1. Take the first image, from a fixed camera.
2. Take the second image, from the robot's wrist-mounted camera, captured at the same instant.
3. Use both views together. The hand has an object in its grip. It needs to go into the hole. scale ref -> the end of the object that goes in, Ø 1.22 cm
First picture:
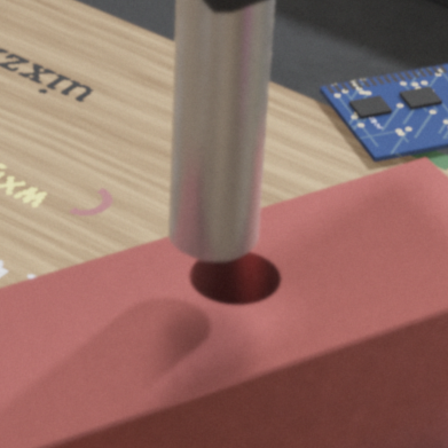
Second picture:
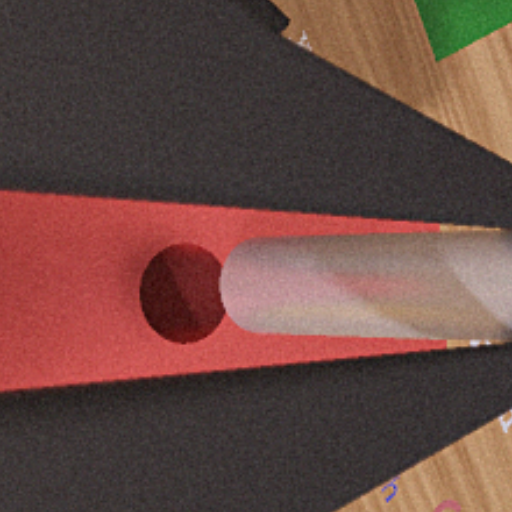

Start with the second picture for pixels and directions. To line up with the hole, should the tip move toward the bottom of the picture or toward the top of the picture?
Down
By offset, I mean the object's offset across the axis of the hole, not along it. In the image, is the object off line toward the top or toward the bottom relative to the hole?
Toward the top
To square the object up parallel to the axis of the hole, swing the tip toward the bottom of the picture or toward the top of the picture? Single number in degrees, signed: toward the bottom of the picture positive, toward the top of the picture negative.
0
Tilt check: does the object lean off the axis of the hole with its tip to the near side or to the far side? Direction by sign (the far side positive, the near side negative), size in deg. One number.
0
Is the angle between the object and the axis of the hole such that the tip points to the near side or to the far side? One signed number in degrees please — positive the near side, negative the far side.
0
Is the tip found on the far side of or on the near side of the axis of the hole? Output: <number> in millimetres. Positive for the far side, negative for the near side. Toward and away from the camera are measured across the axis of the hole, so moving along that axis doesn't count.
+4.3
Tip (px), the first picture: (213, 240)
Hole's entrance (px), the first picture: (235, 277)
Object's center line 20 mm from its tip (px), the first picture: (219, 114)
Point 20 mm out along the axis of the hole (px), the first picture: (242, 155)
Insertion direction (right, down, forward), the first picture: [-0.02, 0.76, 0.65]
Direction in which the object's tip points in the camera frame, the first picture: [-0.02, 0.76, 0.65]
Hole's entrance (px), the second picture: (185, 293)
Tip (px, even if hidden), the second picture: (256, 284)
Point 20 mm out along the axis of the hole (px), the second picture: (290, 294)
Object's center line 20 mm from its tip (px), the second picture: (366, 285)
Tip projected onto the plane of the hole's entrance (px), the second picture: (215, 284)
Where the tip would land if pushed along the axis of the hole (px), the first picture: (210, 288)
